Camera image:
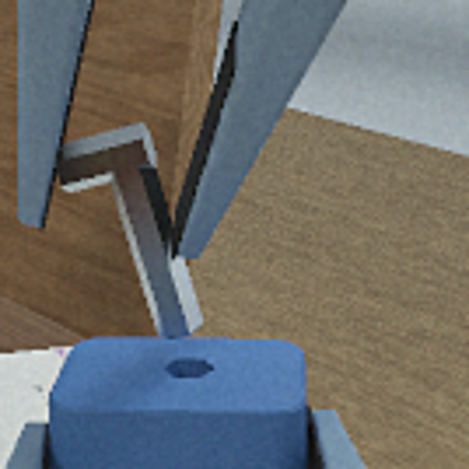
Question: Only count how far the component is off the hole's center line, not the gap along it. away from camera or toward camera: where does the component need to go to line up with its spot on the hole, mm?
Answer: toward camera, 7.2 mm
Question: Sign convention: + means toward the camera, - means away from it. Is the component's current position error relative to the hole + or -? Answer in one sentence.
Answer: The error is -.
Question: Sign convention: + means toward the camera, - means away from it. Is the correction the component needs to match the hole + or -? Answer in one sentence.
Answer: The correction is +.
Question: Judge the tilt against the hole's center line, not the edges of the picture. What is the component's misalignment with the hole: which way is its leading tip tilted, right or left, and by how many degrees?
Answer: Right, 16 degrees
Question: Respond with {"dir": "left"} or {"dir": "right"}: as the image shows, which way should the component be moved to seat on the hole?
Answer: {"dir": "right"}
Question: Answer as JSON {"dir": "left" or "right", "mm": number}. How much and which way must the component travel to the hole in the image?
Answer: {"dir": "right", "mm": 1.1}
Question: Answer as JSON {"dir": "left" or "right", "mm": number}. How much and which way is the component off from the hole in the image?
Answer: {"dir": "left", "mm": 1.1}
